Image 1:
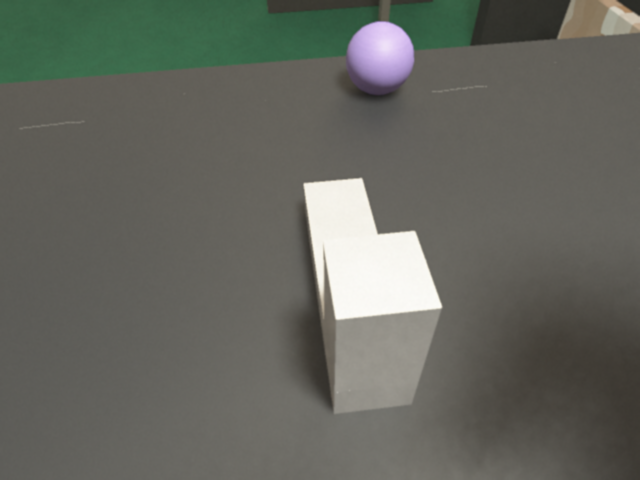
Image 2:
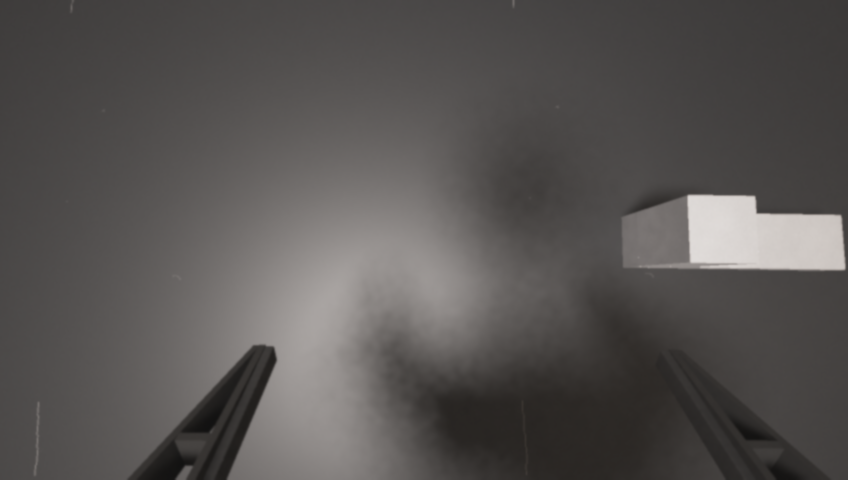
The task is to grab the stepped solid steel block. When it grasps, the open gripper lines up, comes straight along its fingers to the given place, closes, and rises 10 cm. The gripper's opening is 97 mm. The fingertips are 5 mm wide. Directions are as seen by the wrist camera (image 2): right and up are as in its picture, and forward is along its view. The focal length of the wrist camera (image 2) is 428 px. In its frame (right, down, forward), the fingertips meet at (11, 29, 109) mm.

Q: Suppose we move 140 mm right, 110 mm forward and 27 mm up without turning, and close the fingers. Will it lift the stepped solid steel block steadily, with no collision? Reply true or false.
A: true

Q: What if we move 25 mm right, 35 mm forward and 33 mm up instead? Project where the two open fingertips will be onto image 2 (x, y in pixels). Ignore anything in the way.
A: (386, 226) and (674, 229)

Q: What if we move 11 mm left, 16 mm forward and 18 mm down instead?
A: (258, 397) and (590, 402)

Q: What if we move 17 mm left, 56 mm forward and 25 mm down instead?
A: (281, 379) and (532, 382)

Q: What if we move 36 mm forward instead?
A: (312, 324) and (598, 327)

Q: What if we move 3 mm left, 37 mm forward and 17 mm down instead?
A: (304, 372) and (588, 376)

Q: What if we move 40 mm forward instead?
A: (315, 322) and (594, 325)

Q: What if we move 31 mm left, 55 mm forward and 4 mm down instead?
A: (244, 324) and (497, 327)

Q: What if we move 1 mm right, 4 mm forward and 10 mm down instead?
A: (284, 384) and (650, 389)
